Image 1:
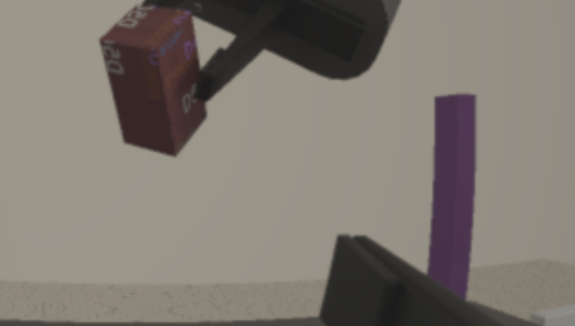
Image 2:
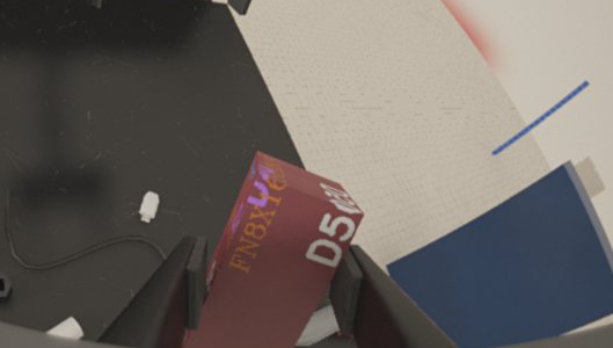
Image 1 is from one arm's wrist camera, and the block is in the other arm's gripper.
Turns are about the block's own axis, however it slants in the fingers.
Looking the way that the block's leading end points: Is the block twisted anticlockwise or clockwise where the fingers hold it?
Clockwise

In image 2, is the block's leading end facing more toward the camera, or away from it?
Away

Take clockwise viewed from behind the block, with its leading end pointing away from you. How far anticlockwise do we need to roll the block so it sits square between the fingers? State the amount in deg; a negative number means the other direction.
18.7

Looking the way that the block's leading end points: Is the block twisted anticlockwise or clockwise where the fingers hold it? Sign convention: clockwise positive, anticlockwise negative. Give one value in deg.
18.7

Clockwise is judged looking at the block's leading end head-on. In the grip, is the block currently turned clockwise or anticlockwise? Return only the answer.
Anticlockwise
